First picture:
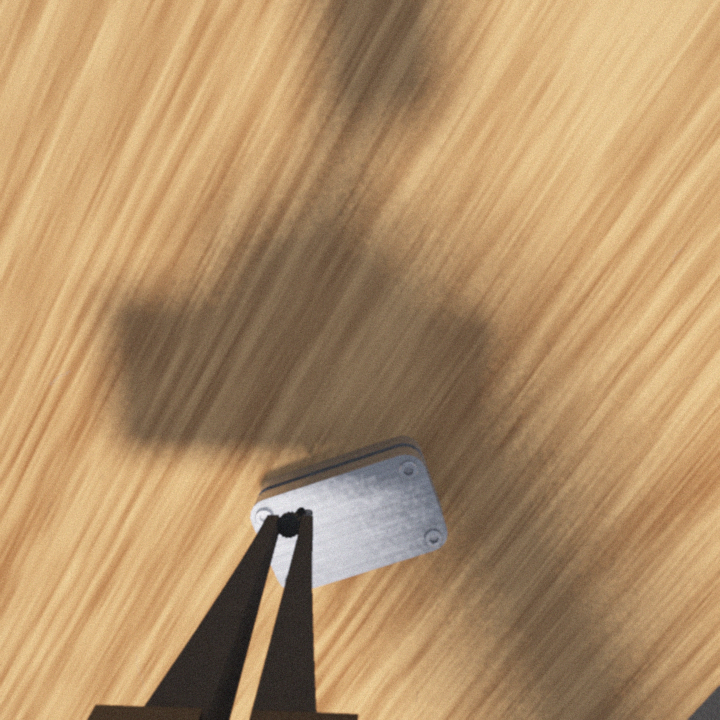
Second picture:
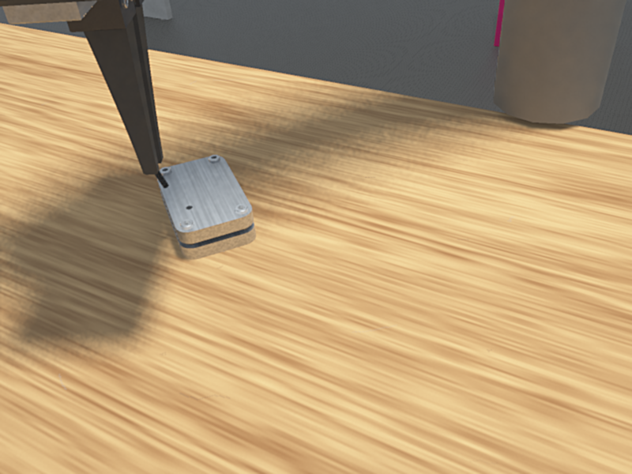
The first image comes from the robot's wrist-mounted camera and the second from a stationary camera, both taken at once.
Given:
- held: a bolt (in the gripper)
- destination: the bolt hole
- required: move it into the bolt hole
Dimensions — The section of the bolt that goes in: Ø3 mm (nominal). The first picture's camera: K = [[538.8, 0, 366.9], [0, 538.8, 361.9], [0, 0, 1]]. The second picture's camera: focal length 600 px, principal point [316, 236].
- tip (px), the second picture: [166, 186]
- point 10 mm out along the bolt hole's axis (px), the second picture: [185, 191]
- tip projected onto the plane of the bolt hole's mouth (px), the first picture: [306, 490]
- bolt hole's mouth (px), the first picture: [308, 513]
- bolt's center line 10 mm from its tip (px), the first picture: [294, 519]
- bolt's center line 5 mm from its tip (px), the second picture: [161, 178]
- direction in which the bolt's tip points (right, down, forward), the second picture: [0.32, 0.66, 0.67]
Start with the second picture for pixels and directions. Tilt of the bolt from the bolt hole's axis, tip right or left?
right
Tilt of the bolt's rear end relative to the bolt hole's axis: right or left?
left
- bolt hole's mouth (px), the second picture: [189, 207]
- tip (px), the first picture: [301, 511]
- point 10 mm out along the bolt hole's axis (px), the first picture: [304, 528]
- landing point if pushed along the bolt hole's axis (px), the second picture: [172, 209]
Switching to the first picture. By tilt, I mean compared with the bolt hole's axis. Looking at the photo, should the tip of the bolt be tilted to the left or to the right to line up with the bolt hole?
To the left.
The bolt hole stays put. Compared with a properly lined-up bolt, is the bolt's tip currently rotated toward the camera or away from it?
The tip is rotated 14° away from the camera.
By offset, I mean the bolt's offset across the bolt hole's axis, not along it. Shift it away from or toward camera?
Away
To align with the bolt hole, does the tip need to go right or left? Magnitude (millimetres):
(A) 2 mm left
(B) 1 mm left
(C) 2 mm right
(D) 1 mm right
C
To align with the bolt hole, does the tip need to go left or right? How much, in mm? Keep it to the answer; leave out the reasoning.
2 mm right
